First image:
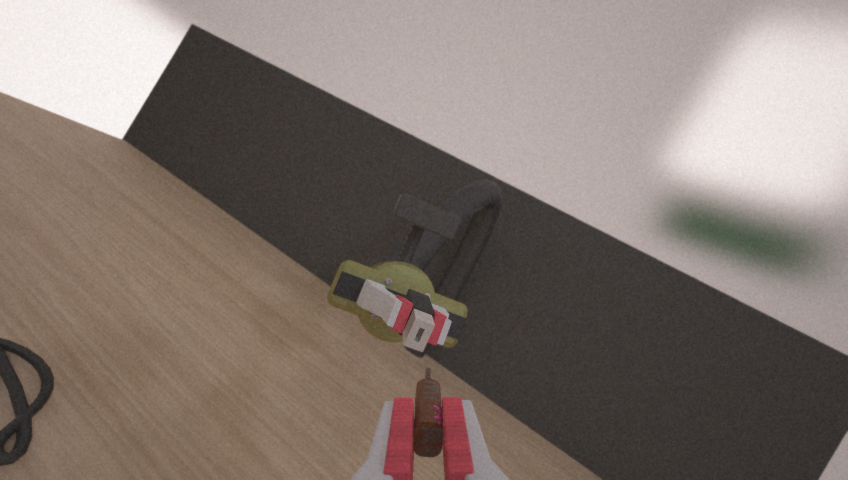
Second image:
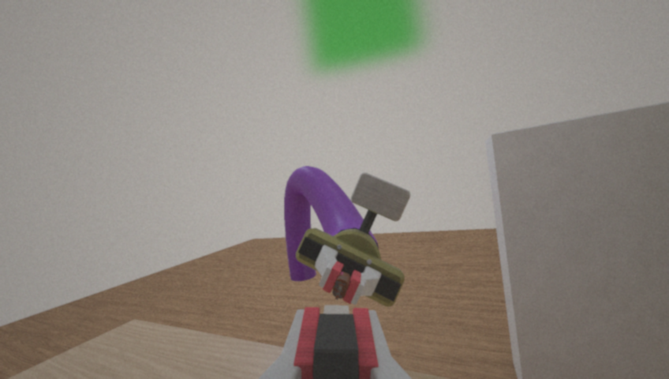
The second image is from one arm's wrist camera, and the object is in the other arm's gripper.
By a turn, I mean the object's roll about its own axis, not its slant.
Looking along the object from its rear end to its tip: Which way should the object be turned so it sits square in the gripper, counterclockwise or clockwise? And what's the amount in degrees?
counterclockwise, 5.8°
